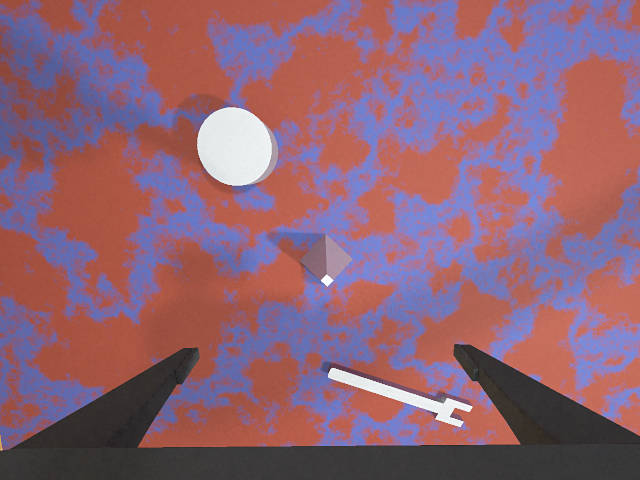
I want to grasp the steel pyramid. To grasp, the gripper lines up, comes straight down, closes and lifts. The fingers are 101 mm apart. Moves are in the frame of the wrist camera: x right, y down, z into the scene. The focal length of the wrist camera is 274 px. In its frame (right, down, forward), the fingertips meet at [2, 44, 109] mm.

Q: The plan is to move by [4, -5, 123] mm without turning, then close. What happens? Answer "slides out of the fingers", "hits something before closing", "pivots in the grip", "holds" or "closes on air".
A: slides out of the fingers

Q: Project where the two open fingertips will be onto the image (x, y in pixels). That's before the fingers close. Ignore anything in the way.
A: [267, 286] and [387, 284]

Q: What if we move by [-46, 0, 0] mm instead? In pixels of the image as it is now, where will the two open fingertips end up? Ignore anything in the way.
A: [84, 352] and [336, 349]

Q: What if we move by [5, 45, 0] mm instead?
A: [212, 464] and [466, 462]

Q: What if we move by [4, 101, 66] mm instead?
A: [250, 466] and [408, 465]
